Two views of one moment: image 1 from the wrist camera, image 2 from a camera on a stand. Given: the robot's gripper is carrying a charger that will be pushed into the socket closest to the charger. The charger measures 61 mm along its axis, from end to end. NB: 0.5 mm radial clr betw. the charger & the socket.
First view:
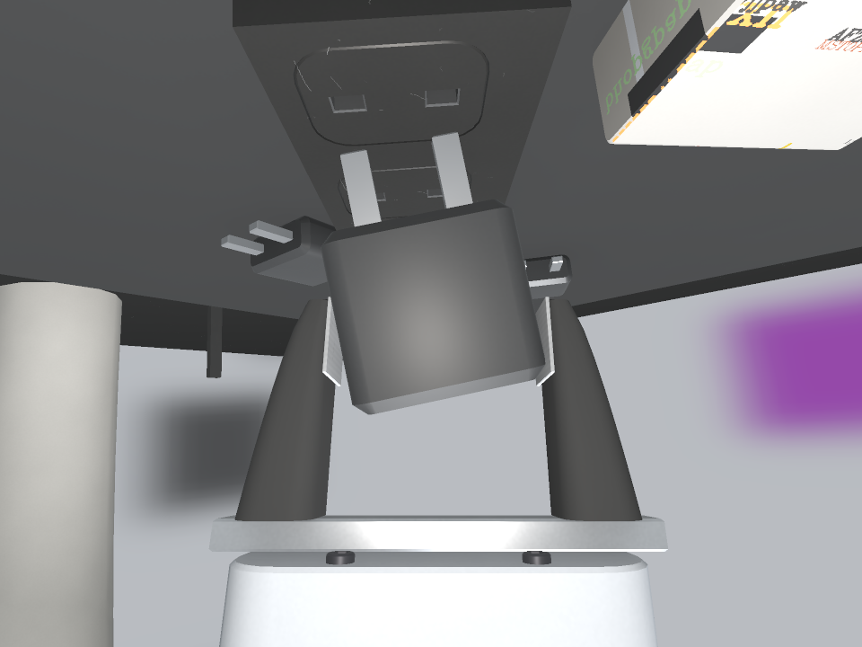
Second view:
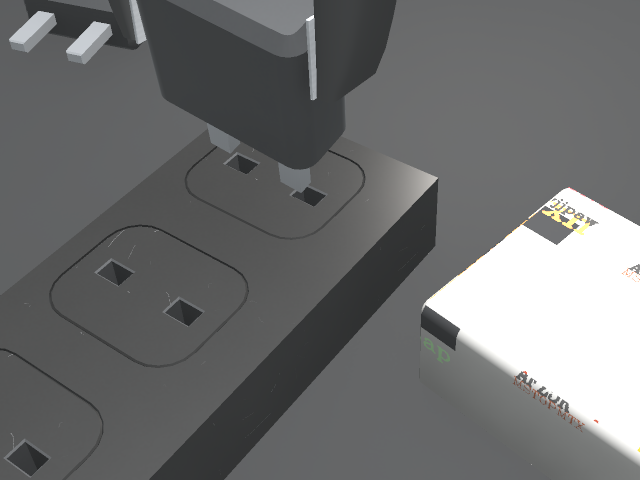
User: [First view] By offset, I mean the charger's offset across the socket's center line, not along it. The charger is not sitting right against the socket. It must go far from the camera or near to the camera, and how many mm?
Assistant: Near to the camera, by 5 mm.
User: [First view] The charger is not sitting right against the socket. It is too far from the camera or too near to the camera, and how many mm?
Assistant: Too far from the camera, by 5 mm.
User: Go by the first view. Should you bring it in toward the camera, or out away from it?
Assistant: In toward the camera
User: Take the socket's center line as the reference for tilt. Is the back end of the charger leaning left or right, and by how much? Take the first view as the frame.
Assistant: Right, 7°
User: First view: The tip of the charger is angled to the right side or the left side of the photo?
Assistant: It is angled to the left side.
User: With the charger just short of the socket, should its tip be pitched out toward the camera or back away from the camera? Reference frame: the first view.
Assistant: Back away from the camera
